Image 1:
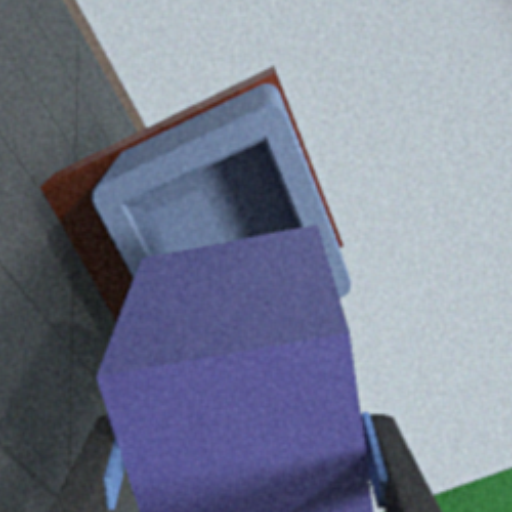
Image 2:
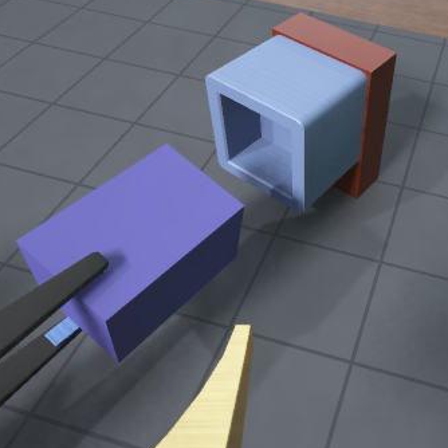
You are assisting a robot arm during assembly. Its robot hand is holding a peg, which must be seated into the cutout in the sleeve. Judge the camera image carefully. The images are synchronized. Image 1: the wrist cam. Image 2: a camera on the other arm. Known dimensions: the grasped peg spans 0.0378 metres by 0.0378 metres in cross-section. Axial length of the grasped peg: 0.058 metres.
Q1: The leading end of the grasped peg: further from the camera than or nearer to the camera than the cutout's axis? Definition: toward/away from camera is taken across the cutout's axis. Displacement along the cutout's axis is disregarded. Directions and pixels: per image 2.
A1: nearer
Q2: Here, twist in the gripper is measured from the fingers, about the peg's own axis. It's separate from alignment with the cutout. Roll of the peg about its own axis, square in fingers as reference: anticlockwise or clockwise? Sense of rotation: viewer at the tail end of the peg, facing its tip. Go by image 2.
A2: anticlockwise
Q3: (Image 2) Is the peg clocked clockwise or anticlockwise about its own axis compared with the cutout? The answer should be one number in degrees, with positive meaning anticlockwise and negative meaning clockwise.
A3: -13
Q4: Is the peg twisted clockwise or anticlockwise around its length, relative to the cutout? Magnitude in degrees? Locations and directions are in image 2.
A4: 13° clockwise
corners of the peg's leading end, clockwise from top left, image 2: (166, 143), (244, 205), (236, 257), (169, 201)
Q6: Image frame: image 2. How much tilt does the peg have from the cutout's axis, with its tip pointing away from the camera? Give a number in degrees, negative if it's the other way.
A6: 0
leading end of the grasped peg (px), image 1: (245, 323)
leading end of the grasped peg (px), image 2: (203, 203)
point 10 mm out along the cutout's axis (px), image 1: (224, 255)
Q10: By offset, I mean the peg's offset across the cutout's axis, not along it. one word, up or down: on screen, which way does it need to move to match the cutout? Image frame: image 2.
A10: up
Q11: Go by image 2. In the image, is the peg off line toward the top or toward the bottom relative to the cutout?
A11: Toward the bottom
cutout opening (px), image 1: (225, 243)
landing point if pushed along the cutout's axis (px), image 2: (270, 152)
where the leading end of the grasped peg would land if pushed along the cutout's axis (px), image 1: (245, 268)
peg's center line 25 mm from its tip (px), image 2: (152, 243)
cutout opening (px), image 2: (255, 147)
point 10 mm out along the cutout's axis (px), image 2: (240, 159)
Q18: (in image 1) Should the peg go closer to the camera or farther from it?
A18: Closer
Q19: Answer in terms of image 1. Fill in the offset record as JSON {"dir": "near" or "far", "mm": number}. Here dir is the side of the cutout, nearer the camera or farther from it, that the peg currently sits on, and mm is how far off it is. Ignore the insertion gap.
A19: {"dir": "far", "mm": 6}
